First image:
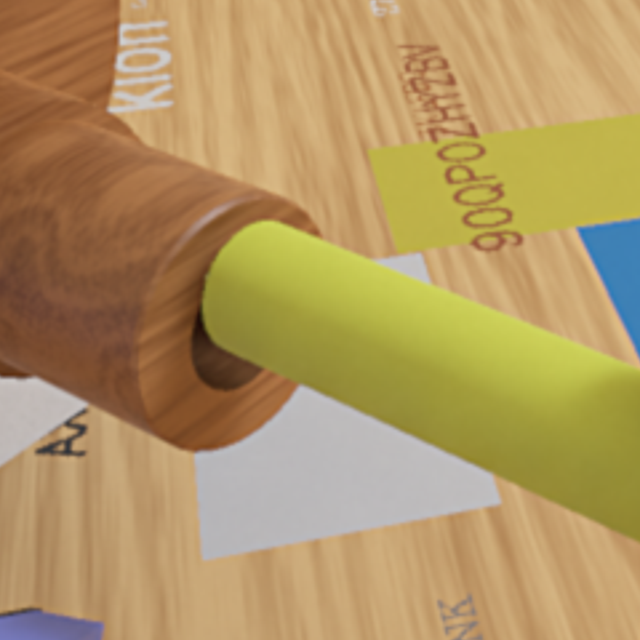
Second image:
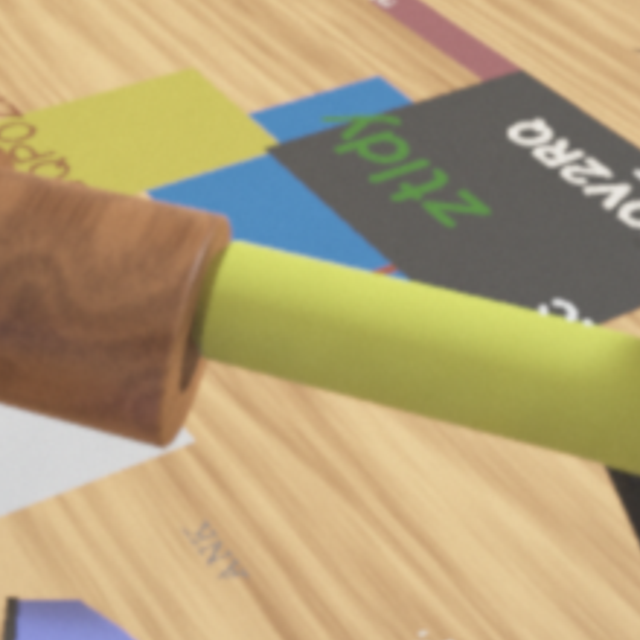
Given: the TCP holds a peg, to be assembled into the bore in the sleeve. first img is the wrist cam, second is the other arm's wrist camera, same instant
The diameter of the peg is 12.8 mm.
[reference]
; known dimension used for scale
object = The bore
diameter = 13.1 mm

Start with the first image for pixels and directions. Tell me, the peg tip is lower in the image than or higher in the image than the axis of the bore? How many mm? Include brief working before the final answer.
Tip at (242, 282), bore at (242, 327)
Gap along the axis ≈ 0.2 mm
Pushed straight in, it lands at (241, 281)
Its miss has a component of 41.7 px up in the image
Scale that way ≈ 10.61 px/mm
Offset = 41.7 / 10.61 = 3.9 mm
So: 3.9 mm higher
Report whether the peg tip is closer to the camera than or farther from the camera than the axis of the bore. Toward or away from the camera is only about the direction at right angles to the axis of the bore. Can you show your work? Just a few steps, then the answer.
The first image: tip at (242, 282), bore at (242, 327)
The second image: tip at (206, 297), bore at (197, 336)
Let g be the gap along the axis, d the offset away from the first image's camera, and s the offset downward in the first image
s ≈ -3.9 mm
In the first image it looks -1.6 mm out along the axis: 0.78 g + 0.63 d + 0.01 s = -1.6
In the second image it looks -0.2 mm out along the axis: 0.99 g + 0.16 d - 0.02 s = -0.2
Solving: g = 0.1 mm, d = -2.7 mm
So: Closer
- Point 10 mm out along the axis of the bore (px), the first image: (321, 361)
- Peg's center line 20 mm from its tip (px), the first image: (409, 354)
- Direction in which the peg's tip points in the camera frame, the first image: [-0.84, -0.35, 0.42]
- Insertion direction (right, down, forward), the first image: [-0.84, -0.34, 0.42]
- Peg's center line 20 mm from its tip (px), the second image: (392, 343)
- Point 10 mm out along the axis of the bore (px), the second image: (286, 358)
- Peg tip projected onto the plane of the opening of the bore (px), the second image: (204, 296)
